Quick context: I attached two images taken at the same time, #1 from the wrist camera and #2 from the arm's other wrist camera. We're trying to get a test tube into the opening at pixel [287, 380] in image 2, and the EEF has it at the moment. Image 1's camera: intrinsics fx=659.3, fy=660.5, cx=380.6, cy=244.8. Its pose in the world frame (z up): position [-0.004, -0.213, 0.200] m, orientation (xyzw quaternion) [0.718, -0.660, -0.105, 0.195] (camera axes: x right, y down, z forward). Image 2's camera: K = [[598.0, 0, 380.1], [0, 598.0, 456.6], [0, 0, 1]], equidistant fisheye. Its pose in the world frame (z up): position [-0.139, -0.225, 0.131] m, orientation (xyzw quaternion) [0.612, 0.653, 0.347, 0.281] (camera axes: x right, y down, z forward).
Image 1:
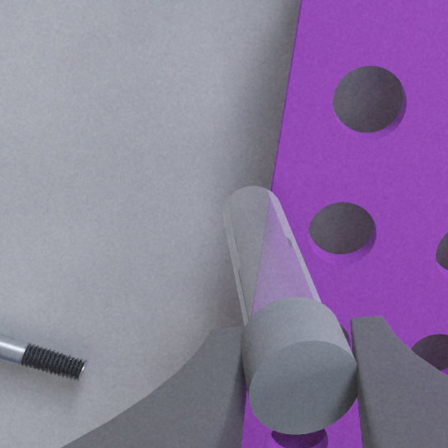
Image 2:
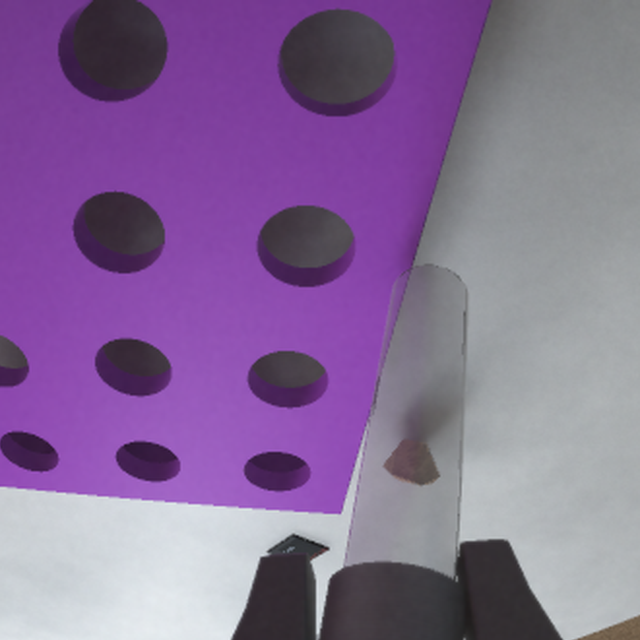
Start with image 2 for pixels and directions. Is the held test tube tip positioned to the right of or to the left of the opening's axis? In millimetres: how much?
right, 31 mm
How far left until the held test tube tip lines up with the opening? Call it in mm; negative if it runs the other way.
31
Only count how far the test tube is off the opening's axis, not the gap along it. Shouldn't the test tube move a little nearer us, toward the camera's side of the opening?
No
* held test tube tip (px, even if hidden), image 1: [252, 212]
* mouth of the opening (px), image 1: [369, 103]
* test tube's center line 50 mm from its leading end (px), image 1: [281, 306]
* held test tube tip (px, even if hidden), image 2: [430, 293]
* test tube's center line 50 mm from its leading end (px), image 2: [406, 512]
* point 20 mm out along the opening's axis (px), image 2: [283, 449]
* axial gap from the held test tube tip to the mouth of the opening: 4 mm
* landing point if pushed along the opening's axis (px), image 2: [427, 280]
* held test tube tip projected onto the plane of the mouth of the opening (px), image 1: [253, 206]
